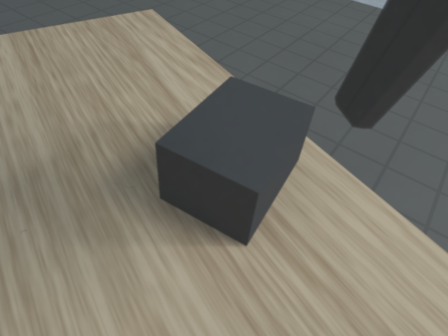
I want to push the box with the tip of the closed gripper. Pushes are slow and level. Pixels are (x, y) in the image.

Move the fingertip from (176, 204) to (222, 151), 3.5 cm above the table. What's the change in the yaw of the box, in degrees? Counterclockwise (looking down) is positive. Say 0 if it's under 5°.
0
